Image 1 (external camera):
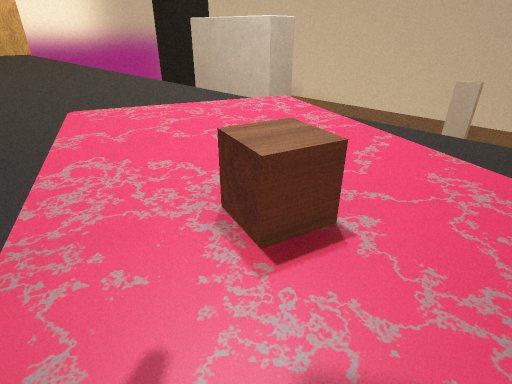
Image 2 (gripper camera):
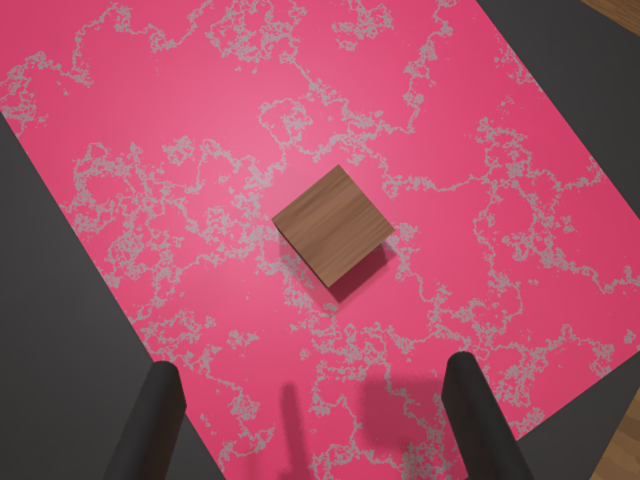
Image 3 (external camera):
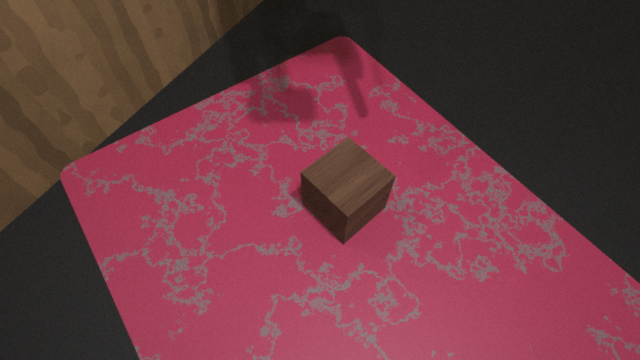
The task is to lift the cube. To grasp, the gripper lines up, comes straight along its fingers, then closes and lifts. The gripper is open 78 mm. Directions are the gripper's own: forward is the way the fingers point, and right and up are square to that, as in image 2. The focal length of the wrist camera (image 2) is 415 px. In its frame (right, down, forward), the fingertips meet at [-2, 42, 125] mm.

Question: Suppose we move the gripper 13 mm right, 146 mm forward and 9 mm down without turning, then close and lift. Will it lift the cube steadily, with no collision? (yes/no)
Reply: yes
